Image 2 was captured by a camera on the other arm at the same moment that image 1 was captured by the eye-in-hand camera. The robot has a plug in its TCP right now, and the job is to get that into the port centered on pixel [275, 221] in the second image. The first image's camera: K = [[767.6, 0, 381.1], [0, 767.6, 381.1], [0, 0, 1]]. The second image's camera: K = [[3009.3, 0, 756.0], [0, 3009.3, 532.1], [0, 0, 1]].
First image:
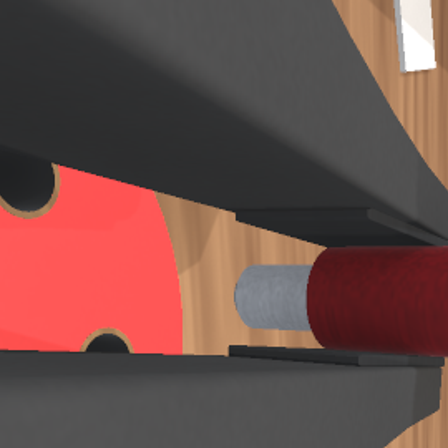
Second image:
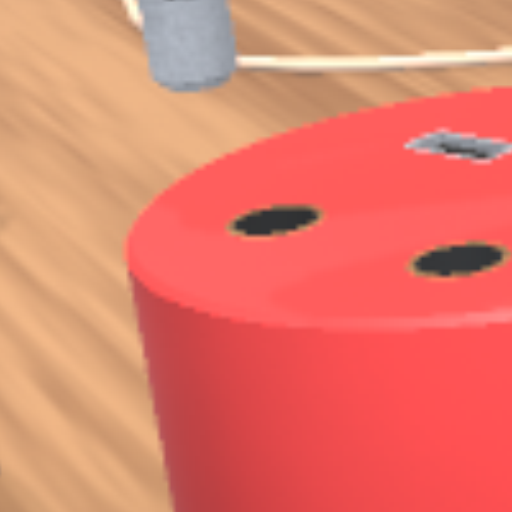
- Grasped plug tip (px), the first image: [247, 296]
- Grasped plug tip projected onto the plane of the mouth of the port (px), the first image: [145, 292]
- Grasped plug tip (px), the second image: [197, 83]
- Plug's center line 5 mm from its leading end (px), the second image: [188, 34]
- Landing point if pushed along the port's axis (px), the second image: [228, 262]
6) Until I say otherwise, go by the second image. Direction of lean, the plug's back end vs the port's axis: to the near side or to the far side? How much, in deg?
0°
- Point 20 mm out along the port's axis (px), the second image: [245, 39]
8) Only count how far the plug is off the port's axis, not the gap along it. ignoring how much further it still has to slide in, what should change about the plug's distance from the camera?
make it farther
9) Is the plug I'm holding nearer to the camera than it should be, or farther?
It's nearer than it should be.
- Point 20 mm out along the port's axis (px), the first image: [216, 375]
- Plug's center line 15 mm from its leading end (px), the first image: [340, 299]
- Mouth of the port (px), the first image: [107, 364]
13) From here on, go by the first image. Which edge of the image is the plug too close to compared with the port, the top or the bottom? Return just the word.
top
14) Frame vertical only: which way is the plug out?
Toward the top
